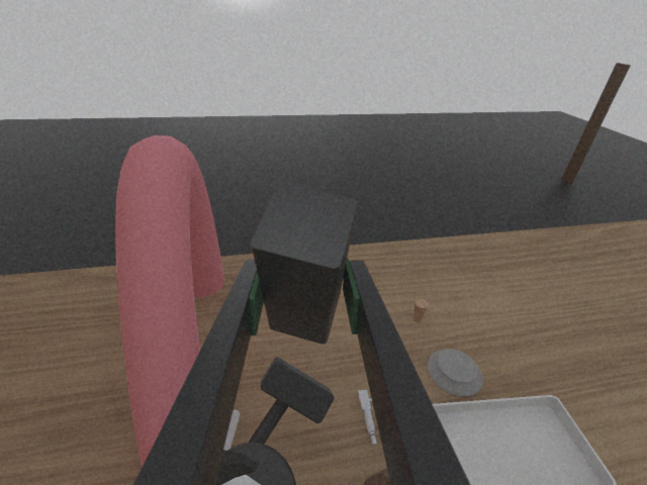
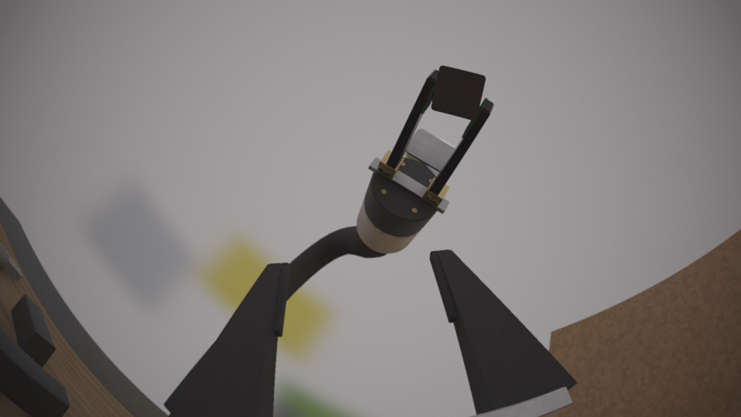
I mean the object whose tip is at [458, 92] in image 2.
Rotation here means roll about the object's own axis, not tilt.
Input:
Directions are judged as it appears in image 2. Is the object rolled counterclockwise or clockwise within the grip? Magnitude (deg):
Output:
16.6 degrees counterclockwise
